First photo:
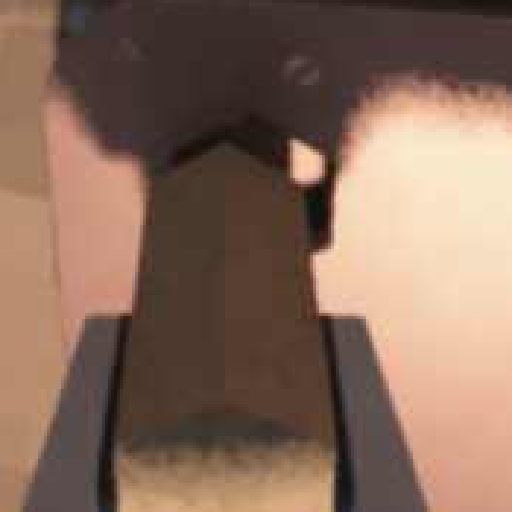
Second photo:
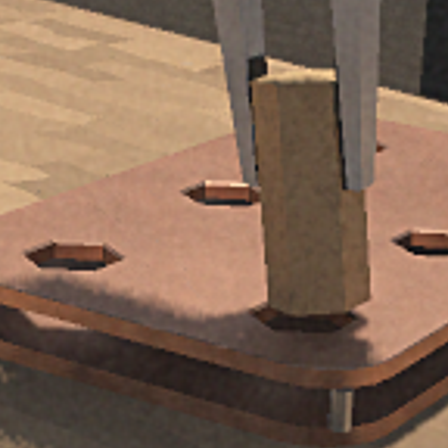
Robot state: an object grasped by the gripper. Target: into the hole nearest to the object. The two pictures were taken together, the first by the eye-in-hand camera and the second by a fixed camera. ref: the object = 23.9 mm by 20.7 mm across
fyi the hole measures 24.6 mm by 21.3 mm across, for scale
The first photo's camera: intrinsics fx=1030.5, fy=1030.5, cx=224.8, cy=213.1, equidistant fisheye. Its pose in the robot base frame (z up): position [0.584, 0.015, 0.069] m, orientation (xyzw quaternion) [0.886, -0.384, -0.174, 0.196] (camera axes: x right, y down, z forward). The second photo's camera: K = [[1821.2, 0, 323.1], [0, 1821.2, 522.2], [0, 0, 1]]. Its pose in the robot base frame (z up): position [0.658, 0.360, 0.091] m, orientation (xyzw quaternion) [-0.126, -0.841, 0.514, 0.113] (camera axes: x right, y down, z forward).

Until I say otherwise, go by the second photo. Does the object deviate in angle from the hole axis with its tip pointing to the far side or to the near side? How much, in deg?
Near side, 5°
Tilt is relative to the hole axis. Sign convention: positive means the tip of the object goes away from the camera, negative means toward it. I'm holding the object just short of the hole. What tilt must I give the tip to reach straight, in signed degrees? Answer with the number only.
5
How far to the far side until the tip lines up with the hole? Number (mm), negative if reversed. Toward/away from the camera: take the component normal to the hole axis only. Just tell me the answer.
0
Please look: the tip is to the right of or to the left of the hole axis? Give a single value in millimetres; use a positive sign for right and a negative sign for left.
4
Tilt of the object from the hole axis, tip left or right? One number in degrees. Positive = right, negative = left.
7
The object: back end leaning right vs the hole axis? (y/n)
No
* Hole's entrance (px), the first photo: (252, 199)
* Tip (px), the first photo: (225, 221)
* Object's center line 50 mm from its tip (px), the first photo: (225, 483)
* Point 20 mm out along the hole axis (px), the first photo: (230, 277)
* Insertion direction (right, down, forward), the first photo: [0.16, -0.48, 0.86]
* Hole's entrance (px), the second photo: (302, 314)
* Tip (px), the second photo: (319, 302)
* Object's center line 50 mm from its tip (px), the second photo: (305, 83)
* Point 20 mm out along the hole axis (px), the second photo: (307, 231)
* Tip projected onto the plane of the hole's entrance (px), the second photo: (319, 315)
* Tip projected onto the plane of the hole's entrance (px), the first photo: (228, 210)
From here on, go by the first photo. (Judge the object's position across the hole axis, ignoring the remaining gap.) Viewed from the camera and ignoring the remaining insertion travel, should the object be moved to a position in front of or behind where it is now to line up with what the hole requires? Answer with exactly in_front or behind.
in_front
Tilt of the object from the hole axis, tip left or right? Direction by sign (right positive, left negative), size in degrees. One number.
-9
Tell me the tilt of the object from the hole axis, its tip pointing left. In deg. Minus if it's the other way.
9
